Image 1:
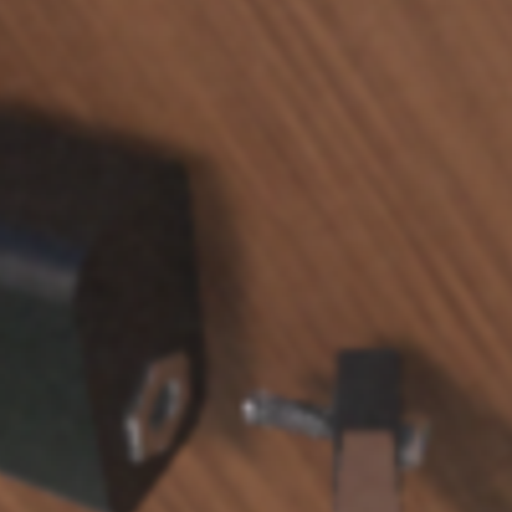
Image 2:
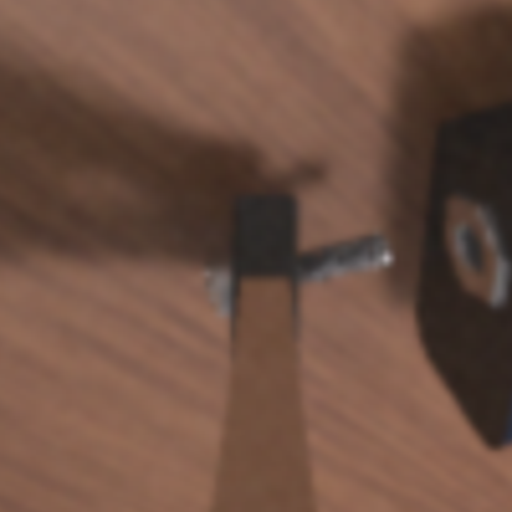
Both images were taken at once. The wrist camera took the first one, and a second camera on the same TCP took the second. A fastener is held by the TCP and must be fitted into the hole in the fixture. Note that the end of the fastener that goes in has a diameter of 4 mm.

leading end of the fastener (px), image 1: (250, 406)
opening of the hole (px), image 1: (163, 407)
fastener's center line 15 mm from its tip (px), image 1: (379, 433)
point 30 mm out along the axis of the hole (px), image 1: (410, 494)
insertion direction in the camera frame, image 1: [-0.91, -0.30, 0.29]
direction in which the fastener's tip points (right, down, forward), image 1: [-0.95, -0.19, 0.23]
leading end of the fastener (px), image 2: (383, 248)
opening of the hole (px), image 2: (470, 250)
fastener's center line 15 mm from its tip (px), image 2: (253, 280)
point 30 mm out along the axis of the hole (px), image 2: (221, 334)
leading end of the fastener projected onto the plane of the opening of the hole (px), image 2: (452, 225)
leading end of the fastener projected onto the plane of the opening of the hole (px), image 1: (182, 383)
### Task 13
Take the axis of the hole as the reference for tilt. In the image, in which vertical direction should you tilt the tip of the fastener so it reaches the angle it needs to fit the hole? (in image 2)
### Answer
Up
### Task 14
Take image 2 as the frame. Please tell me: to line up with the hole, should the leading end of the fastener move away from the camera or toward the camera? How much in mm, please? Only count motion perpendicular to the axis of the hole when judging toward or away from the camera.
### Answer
toward, 2.7 mm
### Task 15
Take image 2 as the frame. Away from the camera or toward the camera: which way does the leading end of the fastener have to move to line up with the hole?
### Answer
toward
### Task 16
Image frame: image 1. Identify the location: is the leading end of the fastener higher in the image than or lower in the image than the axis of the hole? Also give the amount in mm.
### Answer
higher, 3.3 mm
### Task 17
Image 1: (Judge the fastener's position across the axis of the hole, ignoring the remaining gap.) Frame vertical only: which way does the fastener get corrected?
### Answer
Toward the bottom
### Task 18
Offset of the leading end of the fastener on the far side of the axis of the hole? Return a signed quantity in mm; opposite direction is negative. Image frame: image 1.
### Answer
2.7
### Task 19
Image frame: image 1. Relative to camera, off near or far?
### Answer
Far
